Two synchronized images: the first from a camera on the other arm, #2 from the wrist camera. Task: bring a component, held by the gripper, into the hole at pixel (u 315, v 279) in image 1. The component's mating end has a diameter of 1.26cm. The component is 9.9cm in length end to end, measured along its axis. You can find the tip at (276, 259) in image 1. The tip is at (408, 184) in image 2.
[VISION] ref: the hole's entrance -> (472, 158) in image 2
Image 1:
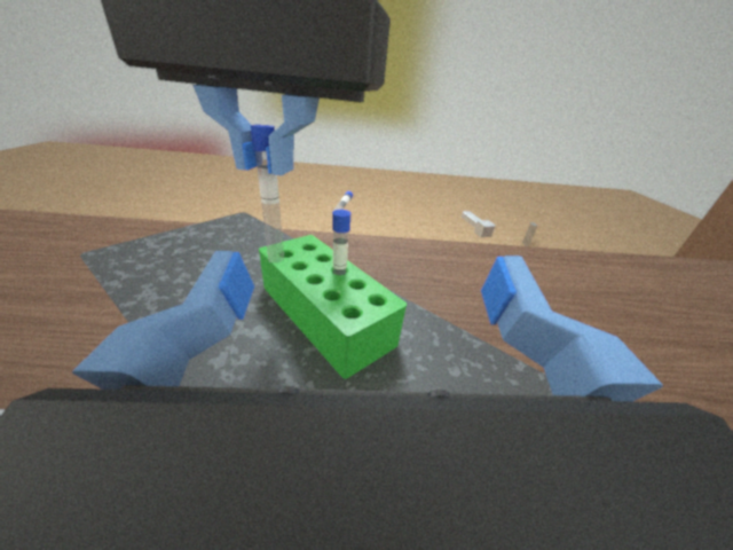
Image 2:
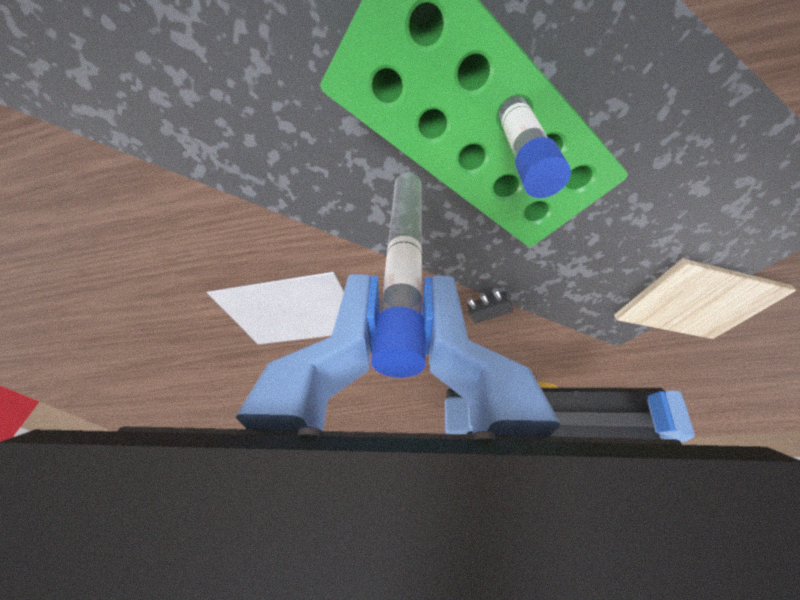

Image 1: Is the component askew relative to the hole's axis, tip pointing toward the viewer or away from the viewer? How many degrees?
Toward, 2°

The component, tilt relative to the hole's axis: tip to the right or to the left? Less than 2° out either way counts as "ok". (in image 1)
ok

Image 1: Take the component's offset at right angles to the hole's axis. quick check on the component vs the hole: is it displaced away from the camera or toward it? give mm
away from the camera, 9.1 mm

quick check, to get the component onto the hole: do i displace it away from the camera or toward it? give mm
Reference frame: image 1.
toward the camera, 9.1 mm

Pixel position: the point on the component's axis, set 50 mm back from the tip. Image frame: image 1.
(270, 200)

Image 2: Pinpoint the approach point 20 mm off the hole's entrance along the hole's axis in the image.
(477, 180)

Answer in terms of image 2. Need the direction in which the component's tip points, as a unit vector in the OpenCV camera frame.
[0.04, -0.74, 0.67]

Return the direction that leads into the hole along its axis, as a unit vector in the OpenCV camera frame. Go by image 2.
[0.02, -0.76, 0.65]

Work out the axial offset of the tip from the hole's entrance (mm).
15.5 mm

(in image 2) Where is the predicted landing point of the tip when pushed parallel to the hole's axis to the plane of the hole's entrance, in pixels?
(408, 167)

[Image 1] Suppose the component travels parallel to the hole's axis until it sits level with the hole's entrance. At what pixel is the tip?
(278, 275)

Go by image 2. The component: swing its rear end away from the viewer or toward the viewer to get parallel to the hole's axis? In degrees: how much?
Away, 2°
